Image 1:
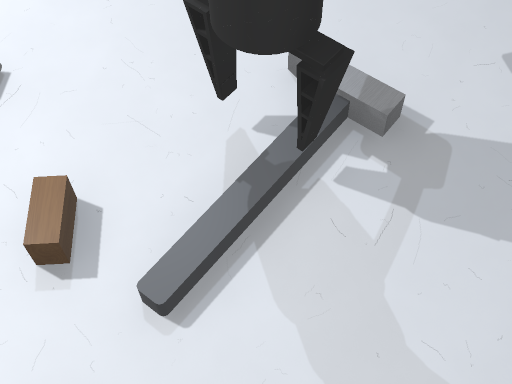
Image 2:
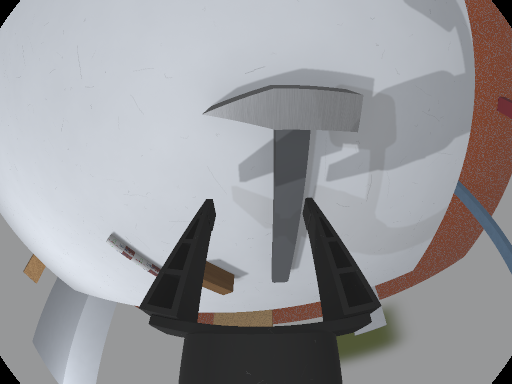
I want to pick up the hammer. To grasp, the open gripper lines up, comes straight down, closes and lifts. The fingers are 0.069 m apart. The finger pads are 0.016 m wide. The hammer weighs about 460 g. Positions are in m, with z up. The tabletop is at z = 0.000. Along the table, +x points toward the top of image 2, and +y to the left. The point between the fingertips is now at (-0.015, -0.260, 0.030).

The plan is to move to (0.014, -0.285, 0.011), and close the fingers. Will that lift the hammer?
Yes.
